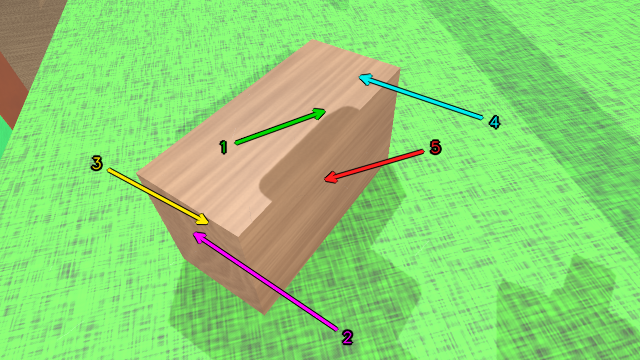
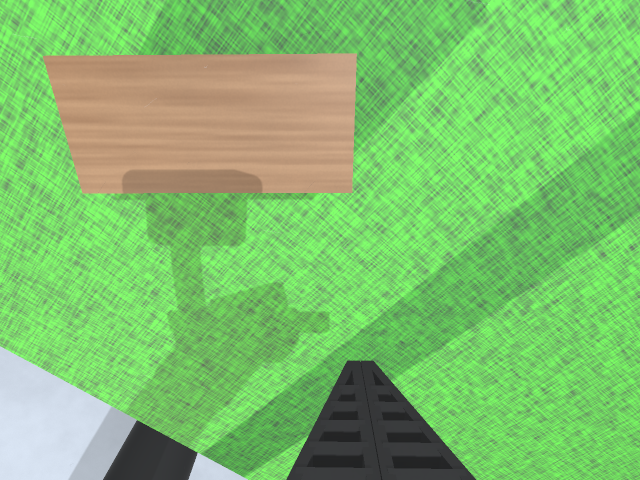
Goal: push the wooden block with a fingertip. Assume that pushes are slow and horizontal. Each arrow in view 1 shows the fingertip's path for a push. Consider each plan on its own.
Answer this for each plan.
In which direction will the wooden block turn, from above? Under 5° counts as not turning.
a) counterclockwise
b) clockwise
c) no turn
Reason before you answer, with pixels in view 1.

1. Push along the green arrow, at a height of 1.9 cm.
Center of mass: (290, 164)
Path: (236, 142) to (323, 111)
Looking along the push, its line passes 4.0 cm left of the center of mass.
Pushing on the left turns it clockwise.
Answer: b

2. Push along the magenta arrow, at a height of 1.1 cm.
Center of mass: (290, 164)
Path: (336, 329) to (195, 234)
Looking along the push, its line passes 4.7 cm left of the center of mass.
Pushing on the left turns it clockwise.
Answer: b
